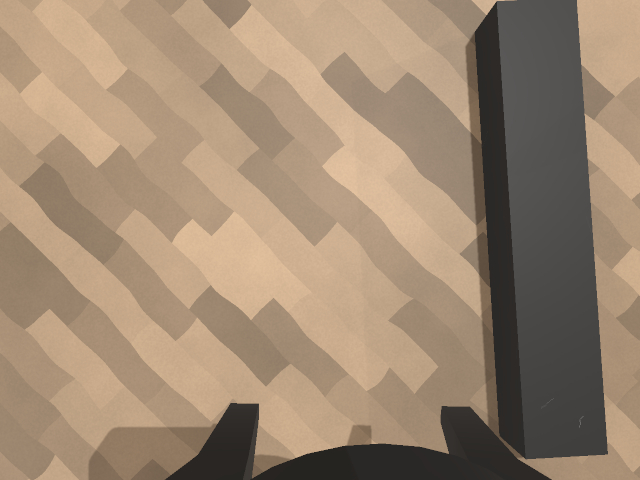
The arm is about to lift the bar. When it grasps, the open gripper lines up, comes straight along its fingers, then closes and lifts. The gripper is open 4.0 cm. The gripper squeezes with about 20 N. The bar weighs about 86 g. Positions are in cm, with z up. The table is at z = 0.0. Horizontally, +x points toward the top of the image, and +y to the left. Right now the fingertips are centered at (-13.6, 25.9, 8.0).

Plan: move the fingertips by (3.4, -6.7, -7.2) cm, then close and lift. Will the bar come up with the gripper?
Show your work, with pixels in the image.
Open fingertips: (472, 258) and (588, 260)
Their height above the table: 0.8 cm
Way in: clear.
The fingers overlap it by 1.9 cm from their tips.
Width at the pads: 2.6 cm
Once gripped, the pads press on it head-on.
Weight: about 86 g
Center of mass: (536, 227)
The pads can hold that.
Answer: Yes.

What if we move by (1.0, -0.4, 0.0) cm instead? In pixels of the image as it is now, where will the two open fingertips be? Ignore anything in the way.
(275, 365) and (456, 367)

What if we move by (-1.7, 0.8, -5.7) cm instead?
(247, 421) and (375, 423)
